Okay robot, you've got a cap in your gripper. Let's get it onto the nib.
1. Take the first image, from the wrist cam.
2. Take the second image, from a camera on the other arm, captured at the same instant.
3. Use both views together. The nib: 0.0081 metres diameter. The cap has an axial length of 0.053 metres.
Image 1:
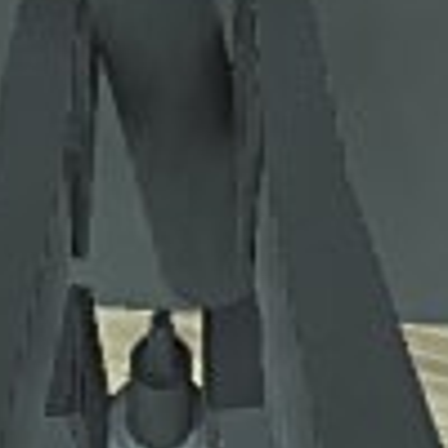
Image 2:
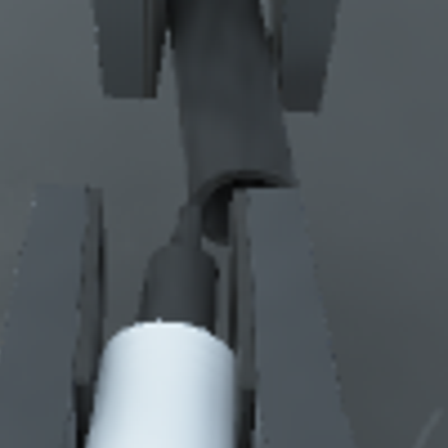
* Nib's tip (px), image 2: [190, 212]
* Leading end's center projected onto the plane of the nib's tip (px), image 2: [242, 243]
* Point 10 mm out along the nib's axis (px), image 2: [198, 147]
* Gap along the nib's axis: 0.0051 m
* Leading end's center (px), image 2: [245, 209]
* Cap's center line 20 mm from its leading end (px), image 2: [226, 91]
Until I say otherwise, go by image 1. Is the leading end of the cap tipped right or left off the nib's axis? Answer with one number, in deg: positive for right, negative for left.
10
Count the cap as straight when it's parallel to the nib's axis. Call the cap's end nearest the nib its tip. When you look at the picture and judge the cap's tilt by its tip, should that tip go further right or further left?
The tip should go further left.
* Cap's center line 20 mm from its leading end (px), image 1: [186, 142]
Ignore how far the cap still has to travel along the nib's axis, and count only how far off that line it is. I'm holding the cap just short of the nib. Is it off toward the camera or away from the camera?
It's off away from the camera.
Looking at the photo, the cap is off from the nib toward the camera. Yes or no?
No
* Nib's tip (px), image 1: [161, 318]
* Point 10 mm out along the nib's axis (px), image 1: [162, 262]
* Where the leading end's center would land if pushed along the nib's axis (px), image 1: [212, 286]
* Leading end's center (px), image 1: [214, 259]
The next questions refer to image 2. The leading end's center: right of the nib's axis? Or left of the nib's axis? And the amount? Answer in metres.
0.0060 m right
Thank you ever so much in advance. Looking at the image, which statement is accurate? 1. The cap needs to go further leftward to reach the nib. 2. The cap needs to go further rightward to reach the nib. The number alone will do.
1
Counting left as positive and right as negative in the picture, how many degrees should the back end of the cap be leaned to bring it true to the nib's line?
-10°
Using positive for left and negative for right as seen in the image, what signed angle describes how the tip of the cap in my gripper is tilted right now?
-10°
